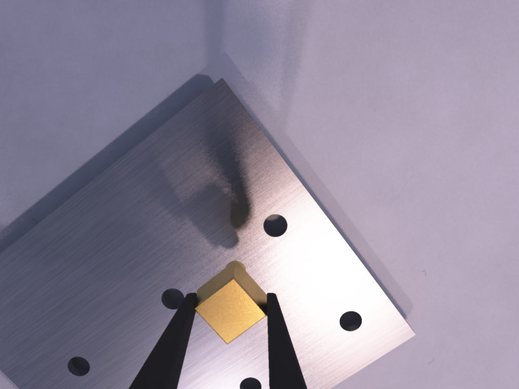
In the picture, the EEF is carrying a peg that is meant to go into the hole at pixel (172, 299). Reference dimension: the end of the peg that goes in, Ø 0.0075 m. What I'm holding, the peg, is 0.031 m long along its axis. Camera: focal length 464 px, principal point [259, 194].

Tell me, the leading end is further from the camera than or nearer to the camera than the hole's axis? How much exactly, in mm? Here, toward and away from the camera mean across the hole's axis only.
nearer, 25 mm
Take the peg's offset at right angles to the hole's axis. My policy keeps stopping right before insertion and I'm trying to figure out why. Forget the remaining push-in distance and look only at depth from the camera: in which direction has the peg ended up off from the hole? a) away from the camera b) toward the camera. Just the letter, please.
b
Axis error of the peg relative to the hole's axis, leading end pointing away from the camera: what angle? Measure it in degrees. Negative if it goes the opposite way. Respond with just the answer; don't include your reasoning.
0
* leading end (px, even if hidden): [235, 269]
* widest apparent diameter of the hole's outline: 23 px
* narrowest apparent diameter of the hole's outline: 21 px
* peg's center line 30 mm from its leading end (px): [230, 310]
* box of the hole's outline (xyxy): [161, 288, 184, 309]
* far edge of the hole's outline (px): [170, 309]
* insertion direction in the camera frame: [0.00, -0.25, 0.97]
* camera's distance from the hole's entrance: 19.2 cm
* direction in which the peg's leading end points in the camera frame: [0.00, -0.25, 0.97]
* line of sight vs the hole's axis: 29 degrees
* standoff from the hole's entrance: 13 mm
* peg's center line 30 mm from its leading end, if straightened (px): [230, 310]
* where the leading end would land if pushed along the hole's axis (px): [237, 255]
